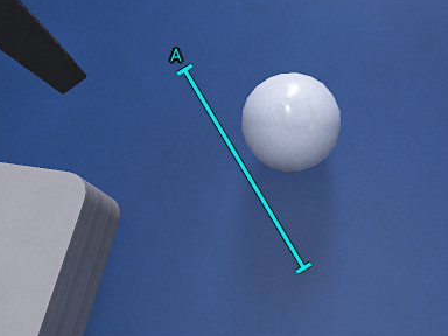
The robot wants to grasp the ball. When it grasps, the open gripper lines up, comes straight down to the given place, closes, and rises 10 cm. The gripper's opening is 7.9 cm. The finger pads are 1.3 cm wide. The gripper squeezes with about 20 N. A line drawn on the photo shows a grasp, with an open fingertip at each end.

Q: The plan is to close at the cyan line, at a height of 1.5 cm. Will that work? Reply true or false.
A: false
